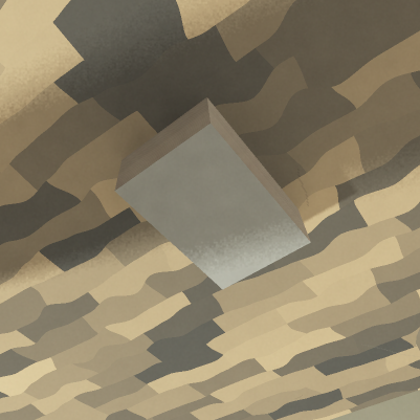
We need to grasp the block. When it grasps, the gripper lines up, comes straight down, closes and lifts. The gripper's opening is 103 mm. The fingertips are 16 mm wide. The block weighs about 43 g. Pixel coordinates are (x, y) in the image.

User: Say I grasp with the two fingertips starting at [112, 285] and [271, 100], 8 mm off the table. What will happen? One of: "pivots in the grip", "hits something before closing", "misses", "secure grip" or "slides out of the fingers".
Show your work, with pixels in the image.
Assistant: Way in: clear.
The fingers overlap it by 12 mm from their tips.
Width at the pads: 39 mm
Once gripped, the pads press on it head-on.
Weight: about 43 g
Center of mass: [215, 200], 8 mm horizontally from the middle of where it's gripped
The pads can hold that.
Answer: secure grip
